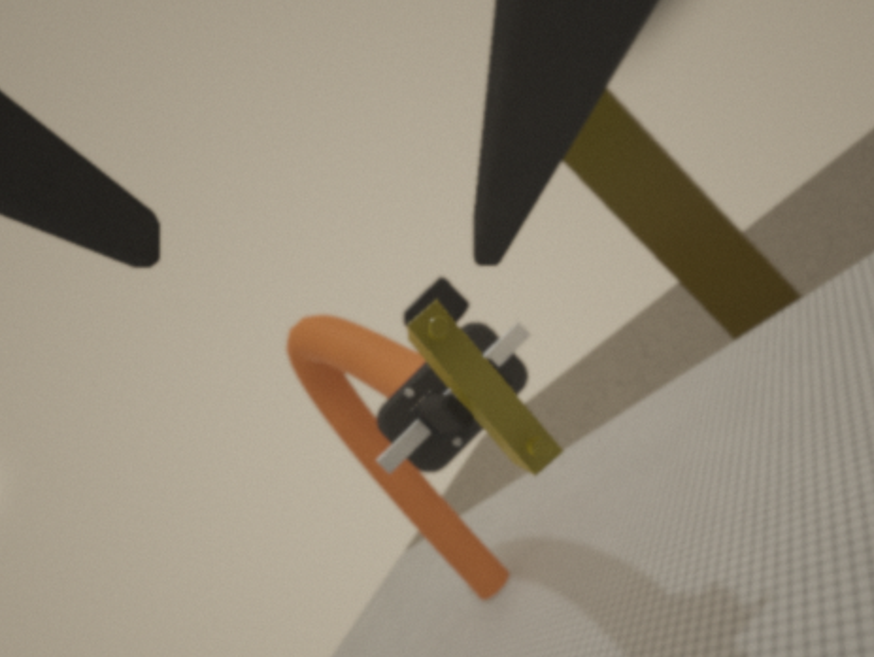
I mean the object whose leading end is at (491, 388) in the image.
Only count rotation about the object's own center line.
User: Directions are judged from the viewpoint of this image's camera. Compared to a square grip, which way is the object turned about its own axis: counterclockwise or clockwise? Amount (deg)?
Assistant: Clockwise, 3.8 deg

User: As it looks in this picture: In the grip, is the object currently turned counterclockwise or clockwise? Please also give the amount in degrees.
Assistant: Clockwise, 3.8 deg

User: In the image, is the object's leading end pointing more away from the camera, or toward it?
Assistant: Toward

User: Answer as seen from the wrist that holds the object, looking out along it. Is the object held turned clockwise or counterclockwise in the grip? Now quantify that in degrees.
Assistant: Counterclockwise, 3.8 deg

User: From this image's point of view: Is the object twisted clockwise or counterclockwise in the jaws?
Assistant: Clockwise
